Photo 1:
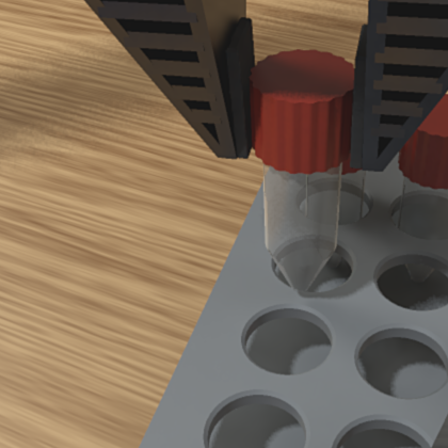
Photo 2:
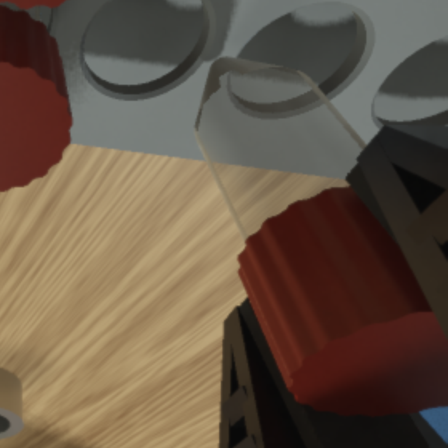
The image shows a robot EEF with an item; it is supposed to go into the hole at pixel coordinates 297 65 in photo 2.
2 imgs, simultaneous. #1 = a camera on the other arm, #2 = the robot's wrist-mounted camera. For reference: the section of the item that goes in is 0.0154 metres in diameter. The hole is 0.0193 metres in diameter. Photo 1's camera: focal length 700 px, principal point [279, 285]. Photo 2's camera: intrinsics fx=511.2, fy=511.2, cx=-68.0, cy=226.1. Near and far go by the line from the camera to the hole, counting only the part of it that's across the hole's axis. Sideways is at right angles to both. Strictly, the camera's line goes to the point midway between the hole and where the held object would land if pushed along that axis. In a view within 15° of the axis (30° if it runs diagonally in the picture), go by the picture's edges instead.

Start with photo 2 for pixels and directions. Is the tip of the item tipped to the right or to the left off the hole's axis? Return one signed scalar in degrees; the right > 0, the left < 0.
-1
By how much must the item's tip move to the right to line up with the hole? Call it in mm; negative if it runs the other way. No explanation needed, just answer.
8.3
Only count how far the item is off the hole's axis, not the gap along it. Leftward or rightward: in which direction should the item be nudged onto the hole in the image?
Rightward
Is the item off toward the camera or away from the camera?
toward the camera
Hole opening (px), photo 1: [288, 337]
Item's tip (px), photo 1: [300, 286]
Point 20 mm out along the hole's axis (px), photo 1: [287, 271]
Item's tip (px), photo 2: [222, 67]
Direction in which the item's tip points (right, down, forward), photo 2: [0.07, -0.72, 0.69]
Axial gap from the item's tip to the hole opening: 3.0 mm
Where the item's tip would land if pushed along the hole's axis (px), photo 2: [216, 58]
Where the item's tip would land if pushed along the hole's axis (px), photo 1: [300, 295]
